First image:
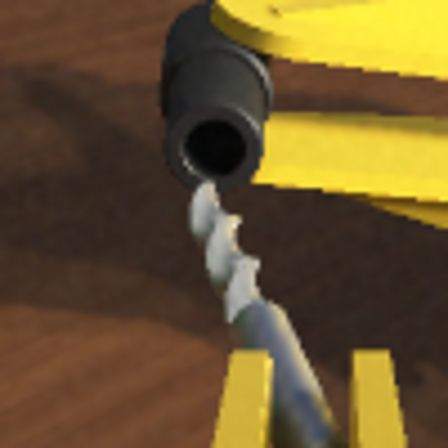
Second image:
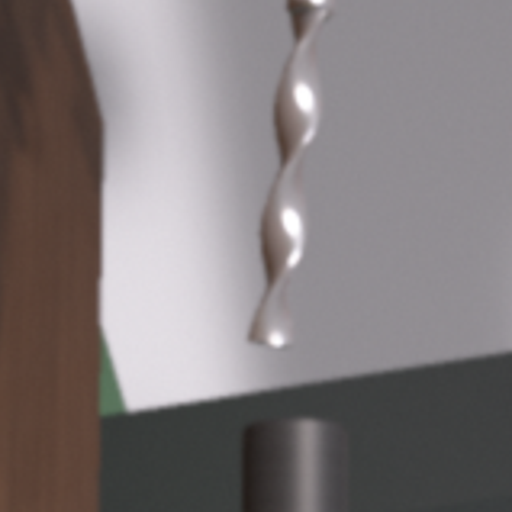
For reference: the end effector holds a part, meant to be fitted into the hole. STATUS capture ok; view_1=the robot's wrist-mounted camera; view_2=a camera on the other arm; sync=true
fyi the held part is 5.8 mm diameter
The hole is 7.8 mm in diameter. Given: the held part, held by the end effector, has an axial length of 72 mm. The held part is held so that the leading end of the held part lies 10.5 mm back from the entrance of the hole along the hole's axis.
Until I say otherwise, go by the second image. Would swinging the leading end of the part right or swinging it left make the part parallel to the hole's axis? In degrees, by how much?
7° right

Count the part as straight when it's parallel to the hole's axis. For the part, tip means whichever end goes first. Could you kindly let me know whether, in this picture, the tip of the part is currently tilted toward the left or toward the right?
The tip is tilted toward the left.

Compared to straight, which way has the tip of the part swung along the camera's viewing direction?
Away from the camera

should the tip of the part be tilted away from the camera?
no
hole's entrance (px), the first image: (214, 149)
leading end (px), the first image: (205, 202)
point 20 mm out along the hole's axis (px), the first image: (211, 212)
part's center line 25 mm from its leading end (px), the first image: (236, 274)
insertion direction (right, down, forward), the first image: [-0.02, -0.48, 0.88]
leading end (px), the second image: (270, 344)
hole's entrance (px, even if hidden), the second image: (293, 428)
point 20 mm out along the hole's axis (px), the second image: (294, 268)
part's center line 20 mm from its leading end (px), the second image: (289, 180)
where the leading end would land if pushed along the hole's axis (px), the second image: (269, 428)
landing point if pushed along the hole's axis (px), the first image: (207, 170)

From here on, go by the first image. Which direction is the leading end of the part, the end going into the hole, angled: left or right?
left

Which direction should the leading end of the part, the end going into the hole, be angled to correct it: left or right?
right
